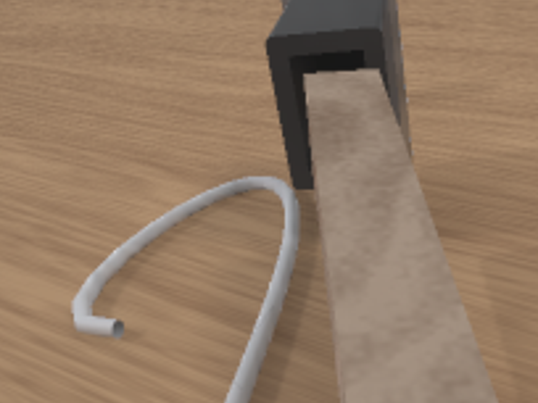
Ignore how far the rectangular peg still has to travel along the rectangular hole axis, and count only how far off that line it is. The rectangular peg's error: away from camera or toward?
Toward the camera.
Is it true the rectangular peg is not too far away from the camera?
Yes
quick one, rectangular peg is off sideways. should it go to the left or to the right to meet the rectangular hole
to the left
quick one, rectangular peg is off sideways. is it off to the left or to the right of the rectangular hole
to the right
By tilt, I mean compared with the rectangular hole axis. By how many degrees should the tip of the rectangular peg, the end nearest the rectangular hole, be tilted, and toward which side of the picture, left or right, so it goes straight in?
10° to the right
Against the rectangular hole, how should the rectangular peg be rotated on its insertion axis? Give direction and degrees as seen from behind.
Anticlockwise 4°
